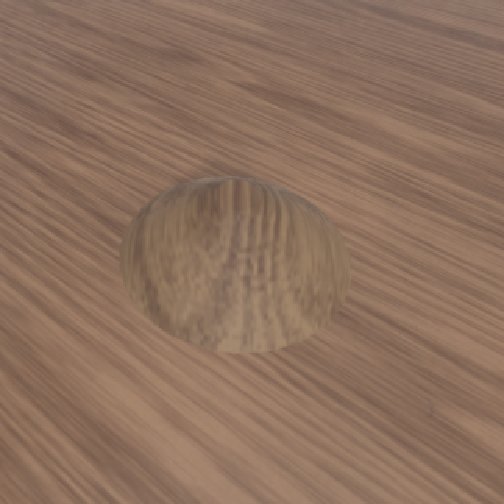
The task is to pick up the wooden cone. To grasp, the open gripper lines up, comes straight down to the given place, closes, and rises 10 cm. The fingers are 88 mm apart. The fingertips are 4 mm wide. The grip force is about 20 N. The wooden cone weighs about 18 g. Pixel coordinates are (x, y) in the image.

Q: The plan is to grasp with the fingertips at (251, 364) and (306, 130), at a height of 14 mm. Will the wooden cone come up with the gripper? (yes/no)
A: no
